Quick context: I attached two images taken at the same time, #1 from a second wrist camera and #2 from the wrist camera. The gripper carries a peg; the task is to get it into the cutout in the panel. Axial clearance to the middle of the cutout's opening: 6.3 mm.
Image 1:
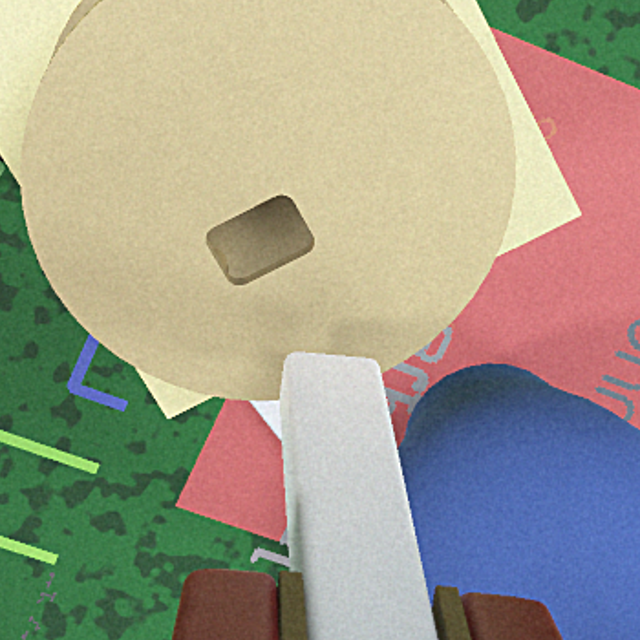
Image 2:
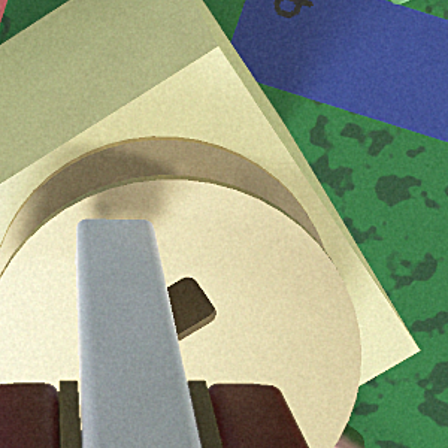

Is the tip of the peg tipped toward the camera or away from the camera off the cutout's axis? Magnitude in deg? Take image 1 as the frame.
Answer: 0 deg

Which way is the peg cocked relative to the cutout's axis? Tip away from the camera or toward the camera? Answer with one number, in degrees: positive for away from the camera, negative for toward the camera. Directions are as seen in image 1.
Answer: 0

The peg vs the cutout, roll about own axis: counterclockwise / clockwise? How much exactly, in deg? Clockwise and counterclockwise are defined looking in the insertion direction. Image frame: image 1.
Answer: clockwise, 34 deg

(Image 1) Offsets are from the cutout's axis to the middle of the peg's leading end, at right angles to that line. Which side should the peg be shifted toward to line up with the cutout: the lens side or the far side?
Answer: the lens side

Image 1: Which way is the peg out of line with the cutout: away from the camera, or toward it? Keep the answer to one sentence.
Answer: It is out of line away from the camera.
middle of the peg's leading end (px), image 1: (329, 385)
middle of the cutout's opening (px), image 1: (260, 240)
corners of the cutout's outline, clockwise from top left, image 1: (200, 234), (287, 190), (319, 247), (233, 290)
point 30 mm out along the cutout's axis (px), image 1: (275, 396)
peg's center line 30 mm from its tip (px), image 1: (356, 587)
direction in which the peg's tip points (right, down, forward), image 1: [-0.02, -0.27, 0.96]
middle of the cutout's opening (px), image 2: (173, 314)
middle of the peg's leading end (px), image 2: (114, 245)
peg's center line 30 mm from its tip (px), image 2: (131, 380)
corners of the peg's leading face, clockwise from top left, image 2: (76, 218), (154, 219), (153, 272), (75, 271)
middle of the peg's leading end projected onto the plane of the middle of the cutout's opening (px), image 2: (113, 224)
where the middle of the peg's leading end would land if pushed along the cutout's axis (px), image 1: (323, 353)
